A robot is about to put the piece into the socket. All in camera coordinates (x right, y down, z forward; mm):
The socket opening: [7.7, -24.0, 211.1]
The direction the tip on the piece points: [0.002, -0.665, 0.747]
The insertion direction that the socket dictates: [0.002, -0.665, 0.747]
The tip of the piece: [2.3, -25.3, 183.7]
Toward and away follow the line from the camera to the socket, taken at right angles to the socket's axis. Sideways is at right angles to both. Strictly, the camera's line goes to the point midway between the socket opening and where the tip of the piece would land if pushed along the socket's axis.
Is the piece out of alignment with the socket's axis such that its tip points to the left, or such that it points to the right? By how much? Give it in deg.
0 degrees
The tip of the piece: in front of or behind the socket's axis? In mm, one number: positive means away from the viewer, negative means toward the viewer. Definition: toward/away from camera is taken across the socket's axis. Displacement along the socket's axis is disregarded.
-19.5
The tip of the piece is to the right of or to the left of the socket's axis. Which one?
left
